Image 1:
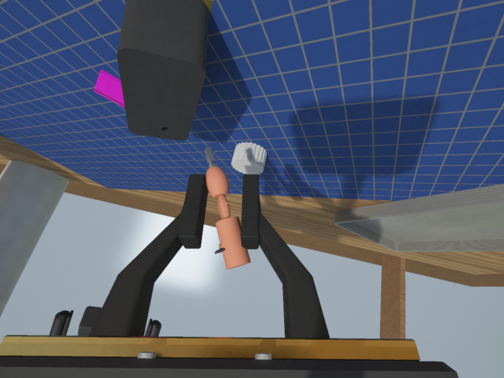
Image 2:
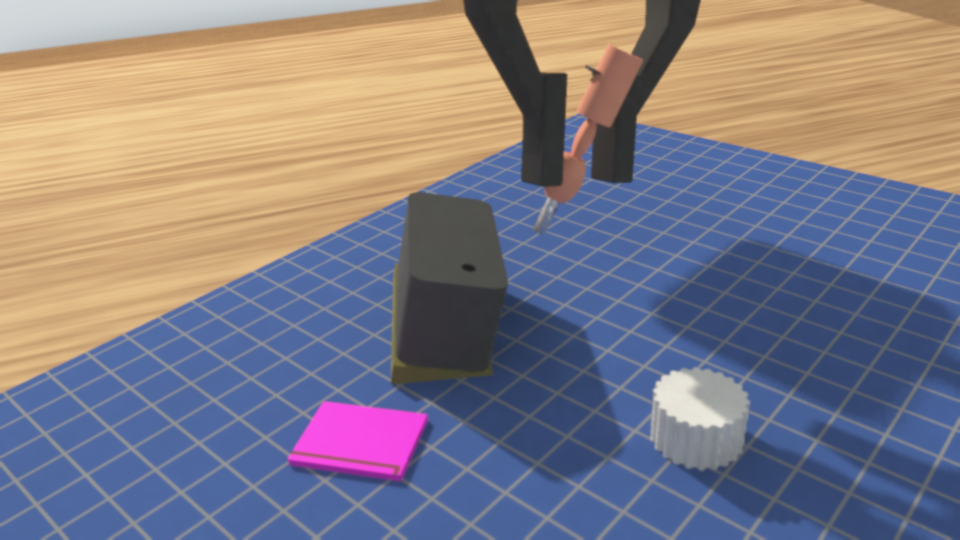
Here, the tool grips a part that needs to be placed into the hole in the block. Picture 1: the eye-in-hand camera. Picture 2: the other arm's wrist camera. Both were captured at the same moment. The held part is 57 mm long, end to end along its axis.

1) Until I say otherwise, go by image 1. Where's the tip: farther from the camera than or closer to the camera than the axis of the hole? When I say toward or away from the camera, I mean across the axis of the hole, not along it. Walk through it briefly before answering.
Image 1: tip at x=208, y=148, hole at x=166, y=129
Image 2: tip at x=538, y=231, hole at x=468, y=267
Let g be the gap along the axis, d the offset away from image 1's camera, and s the offset to the right in image 1
s ≈ 20.8 mm
In image 1 it looks 6.2 mm out along the axis: 0.88 g + 0.47 d - 0.04 s = 6.2
In image 2 it looks 14.9 mm out along the axis: 0.88 g - 0.46 d + 0.12 s = 14.9
Solving: g = 11.1 mm, d = -5.8 mm
=> closer
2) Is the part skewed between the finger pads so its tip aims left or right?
left
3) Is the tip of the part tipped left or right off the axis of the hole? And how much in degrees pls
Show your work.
Tip at x=208, y=148
50 mm back along its center line: x=234, y=248
If it were straight, that would be at x=204, y=253
The difference has a component of 28.4 px right
At about 2.29 px/mm, that's 28.4 / 2.29 = 12.4 mm
Its back end leans asin(12.4 / 50) = 14° that way, so its tip points left
=> left, 14°
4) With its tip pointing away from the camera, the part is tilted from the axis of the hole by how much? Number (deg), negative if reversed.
5
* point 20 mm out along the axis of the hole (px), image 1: x=162, y=166
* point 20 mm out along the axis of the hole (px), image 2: x=480, y=207
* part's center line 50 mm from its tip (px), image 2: x=613, y=77
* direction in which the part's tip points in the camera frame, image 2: [-0.40, 0.86, 0.33]
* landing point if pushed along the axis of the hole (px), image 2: x=531, y=263
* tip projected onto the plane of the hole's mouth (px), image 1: x=209, y=128
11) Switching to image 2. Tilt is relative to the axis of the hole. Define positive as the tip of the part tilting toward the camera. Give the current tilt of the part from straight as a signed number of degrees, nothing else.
9
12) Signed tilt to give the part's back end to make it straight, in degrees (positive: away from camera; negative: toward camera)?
-9°
